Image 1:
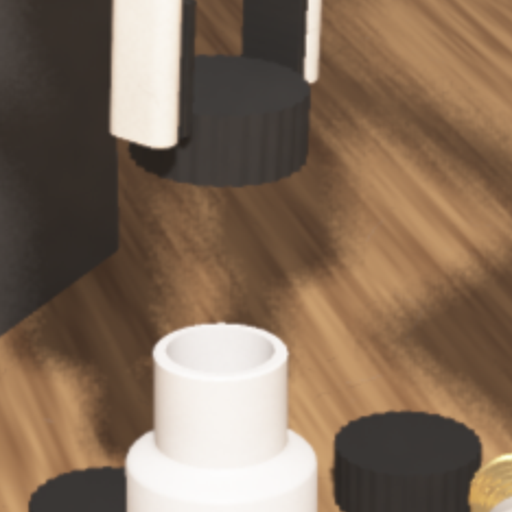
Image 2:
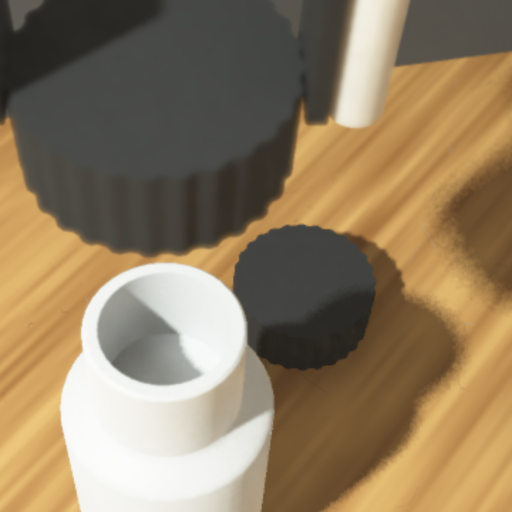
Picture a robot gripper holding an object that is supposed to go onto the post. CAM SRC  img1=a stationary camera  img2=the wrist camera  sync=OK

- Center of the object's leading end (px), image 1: (218, 153)
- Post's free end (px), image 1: (220, 349)
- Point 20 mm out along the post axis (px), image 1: (219, 236)
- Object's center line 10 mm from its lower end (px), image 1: (220, 95)
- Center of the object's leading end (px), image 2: (157, 145)
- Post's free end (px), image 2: (164, 326)
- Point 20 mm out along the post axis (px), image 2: (160, 231)
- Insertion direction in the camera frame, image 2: [0.01, 0.60, 0.80]
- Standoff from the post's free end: 34 mm
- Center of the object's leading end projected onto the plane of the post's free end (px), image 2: (164, 326)
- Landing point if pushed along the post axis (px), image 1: (219, 349)
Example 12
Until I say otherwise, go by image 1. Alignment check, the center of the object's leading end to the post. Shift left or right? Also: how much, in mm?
0 mm
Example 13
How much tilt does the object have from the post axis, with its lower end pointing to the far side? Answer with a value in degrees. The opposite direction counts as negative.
1.3
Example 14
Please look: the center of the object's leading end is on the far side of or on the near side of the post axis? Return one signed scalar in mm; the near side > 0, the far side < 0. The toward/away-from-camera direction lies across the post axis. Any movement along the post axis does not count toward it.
0
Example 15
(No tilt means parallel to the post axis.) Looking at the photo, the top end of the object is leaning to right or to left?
right
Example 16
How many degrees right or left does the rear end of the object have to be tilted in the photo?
2.4° left.
